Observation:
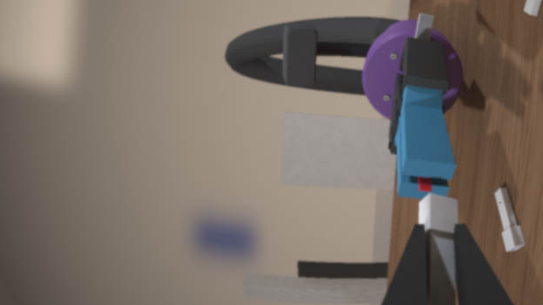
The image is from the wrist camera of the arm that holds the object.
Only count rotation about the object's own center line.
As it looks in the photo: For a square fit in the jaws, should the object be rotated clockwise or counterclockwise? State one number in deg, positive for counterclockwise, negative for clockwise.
+25
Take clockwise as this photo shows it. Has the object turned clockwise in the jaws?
yes
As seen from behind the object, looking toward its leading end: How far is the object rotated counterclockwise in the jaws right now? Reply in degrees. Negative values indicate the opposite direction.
-25
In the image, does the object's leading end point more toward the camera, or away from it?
away
